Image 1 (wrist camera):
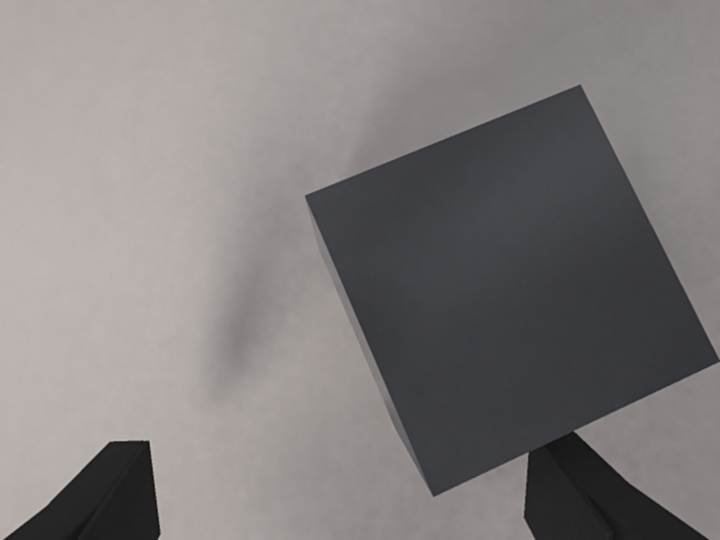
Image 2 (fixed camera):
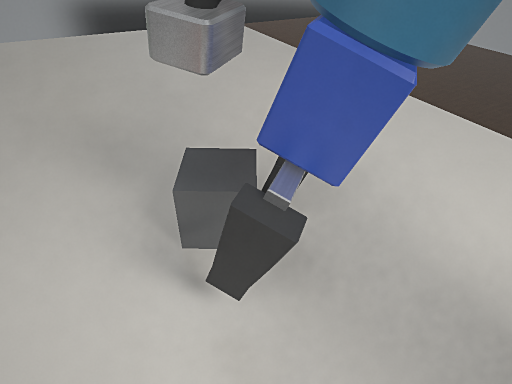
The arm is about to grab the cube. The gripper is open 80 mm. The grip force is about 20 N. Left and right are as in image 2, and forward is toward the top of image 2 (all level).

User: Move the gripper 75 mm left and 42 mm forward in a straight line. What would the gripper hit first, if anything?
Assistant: The cube
